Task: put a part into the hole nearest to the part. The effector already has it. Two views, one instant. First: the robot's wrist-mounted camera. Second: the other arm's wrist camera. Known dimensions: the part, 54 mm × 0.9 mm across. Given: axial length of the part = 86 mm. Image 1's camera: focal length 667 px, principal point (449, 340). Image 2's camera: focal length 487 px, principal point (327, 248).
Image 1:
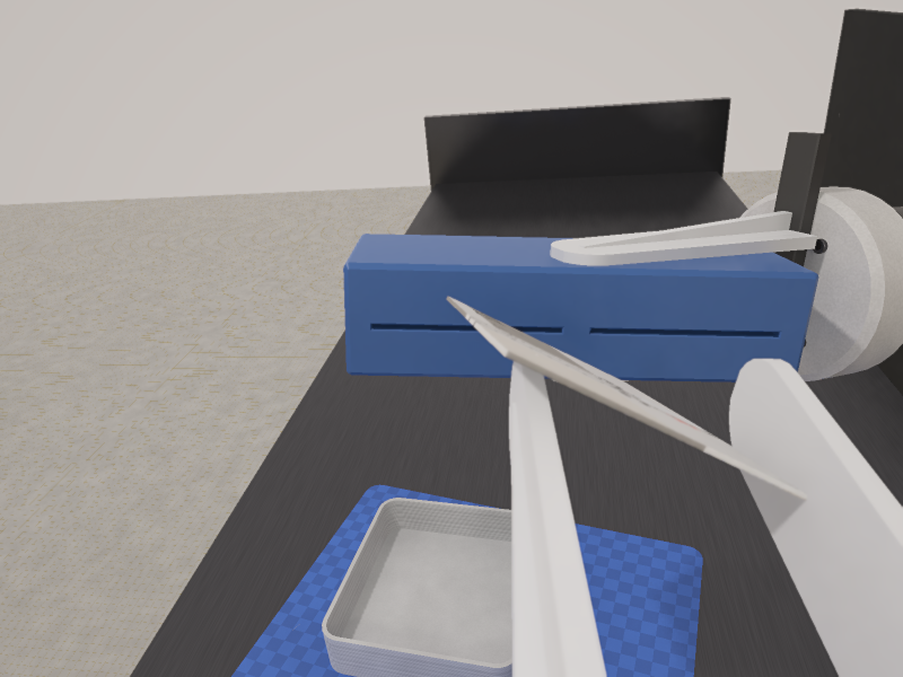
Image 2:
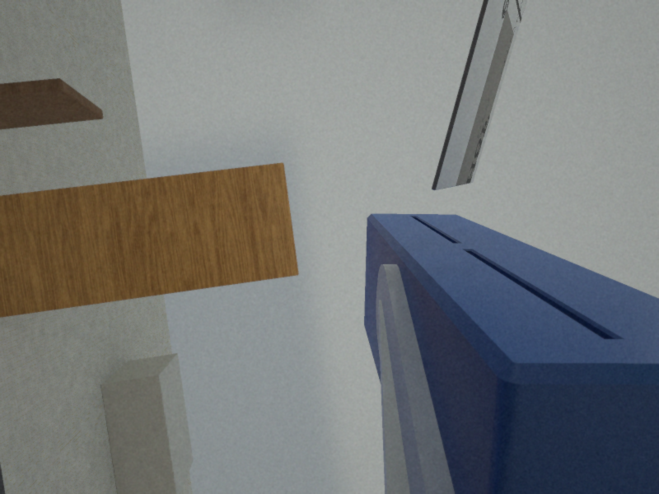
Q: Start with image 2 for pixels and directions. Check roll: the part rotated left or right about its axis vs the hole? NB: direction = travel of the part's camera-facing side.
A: left

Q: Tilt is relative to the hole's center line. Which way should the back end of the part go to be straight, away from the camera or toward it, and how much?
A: Away from the camera, 2 degrees.

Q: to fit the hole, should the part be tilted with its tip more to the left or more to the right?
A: right

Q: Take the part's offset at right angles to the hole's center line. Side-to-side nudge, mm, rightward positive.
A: -6 mm

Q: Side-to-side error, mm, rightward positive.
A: 6 mm

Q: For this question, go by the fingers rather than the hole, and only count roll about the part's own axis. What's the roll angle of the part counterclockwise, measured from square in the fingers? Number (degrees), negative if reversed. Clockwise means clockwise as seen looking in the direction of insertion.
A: -25

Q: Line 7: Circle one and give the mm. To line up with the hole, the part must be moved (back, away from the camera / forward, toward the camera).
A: Back, away from the camera, 17 mm
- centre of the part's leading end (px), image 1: (537, 341)
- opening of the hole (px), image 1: (467, 328)
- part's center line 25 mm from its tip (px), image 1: (561, 358)
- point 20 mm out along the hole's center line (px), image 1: (469, 354)
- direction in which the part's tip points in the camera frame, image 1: [-0.10, -0.15, 0.98]
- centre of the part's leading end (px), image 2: (456, 185)
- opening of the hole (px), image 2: (431, 226)
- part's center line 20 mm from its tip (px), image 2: (479, 105)
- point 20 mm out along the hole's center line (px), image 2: (434, 158)
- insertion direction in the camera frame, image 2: [-0.01, 0.98, 0.18]
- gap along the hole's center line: 13 mm
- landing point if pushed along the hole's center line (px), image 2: (453, 236)
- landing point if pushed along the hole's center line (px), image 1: (531, 325)
